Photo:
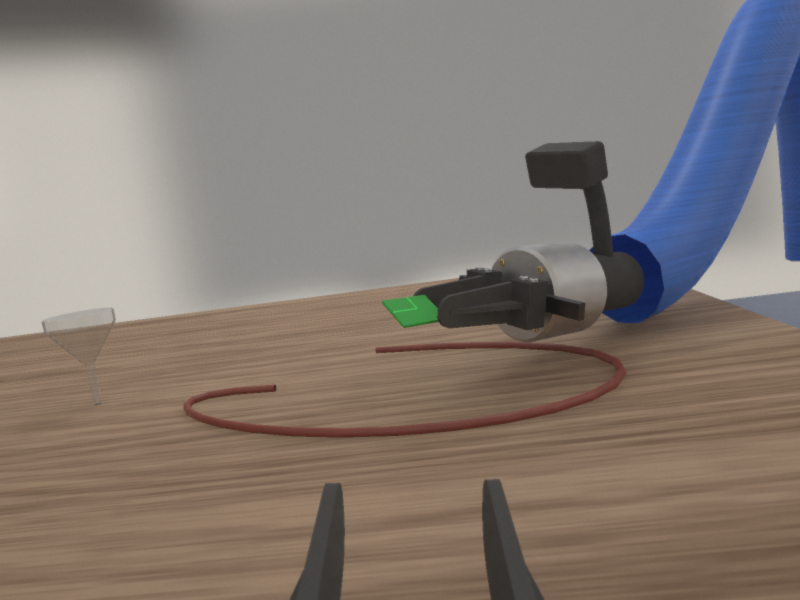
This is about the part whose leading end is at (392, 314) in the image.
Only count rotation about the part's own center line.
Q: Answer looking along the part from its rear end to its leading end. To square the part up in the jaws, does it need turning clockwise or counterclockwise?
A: Clockwise
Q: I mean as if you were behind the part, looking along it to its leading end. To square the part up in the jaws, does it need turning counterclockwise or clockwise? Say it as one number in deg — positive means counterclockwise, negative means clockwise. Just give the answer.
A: -25.2
